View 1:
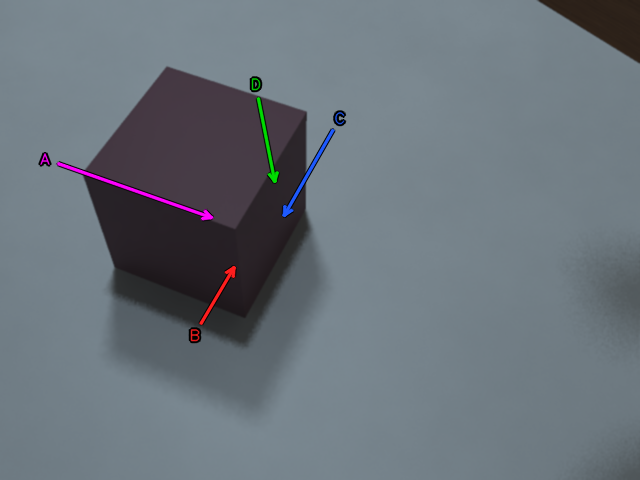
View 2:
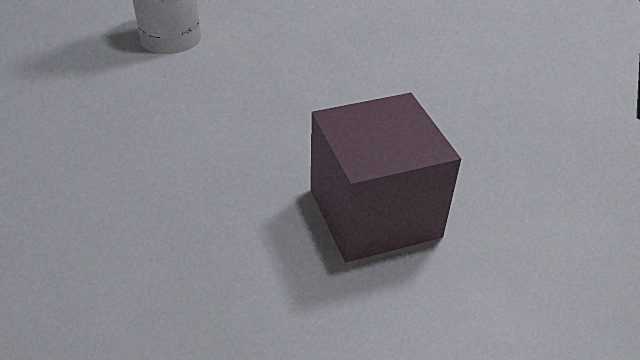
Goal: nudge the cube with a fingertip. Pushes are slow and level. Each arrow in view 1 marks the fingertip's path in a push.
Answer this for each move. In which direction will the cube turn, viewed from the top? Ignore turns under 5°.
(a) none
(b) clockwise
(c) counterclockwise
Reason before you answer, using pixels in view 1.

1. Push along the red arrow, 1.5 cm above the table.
Center of mass: (206, 193)
Path: (201, 323) to (233, 267)
Looking along the push, its line passes 2.2 cm right of the center of mass.
Pushing on the right turns it counterclockwise.
Answer: c
